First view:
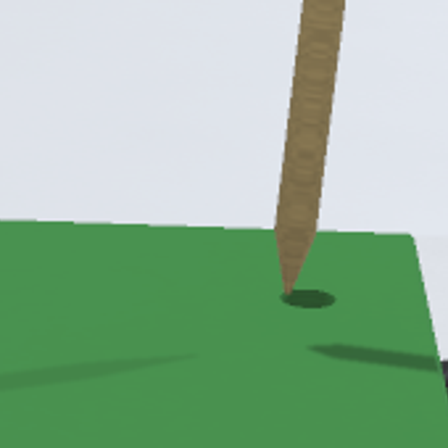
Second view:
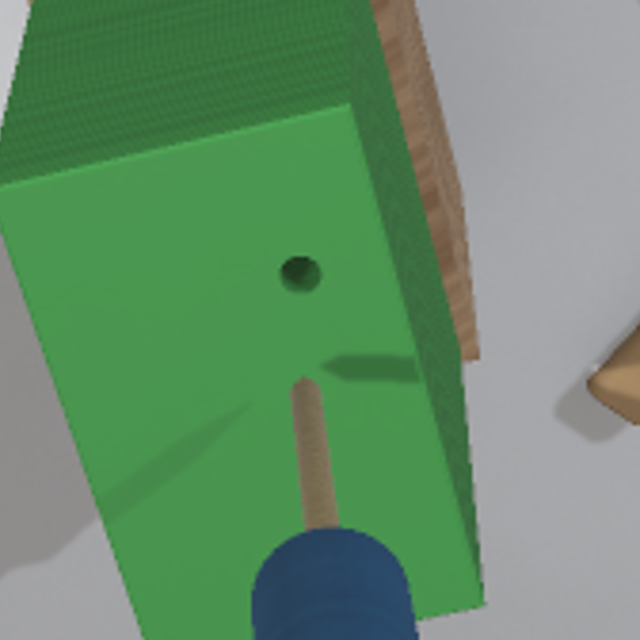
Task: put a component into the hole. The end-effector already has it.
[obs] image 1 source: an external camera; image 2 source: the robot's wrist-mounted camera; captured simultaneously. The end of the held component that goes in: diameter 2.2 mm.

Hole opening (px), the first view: [308, 298]
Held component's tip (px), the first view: [287, 293]
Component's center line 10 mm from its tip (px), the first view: [311, 105]
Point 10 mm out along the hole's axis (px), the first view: [316, 122]
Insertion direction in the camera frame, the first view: [-0.07, 0.90, 0.42]
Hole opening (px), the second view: [300, 275]
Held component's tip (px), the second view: [303, 378]
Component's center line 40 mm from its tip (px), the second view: [331, 609]
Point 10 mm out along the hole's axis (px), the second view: [299, 342]
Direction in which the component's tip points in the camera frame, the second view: [-0.05, -0.34, 0.94]
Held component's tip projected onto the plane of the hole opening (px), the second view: [303, 359]
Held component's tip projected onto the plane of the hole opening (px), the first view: [285, 341]

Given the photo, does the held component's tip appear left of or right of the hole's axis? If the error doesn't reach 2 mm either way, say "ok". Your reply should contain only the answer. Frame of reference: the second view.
ok

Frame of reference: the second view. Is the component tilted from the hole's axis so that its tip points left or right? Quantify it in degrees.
Left, 2.5°

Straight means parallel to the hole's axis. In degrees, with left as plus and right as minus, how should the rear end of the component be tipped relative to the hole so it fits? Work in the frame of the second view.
+2.5°

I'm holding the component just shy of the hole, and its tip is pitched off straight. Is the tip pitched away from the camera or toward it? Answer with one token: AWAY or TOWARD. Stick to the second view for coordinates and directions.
AWAY

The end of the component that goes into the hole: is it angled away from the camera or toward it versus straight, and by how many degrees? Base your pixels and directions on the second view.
Away from the camera, 10.3°

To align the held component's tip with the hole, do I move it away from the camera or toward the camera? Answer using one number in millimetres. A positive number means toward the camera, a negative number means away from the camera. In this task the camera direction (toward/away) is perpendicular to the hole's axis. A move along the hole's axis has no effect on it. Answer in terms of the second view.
7.0

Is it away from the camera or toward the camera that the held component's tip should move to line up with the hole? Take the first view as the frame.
Away
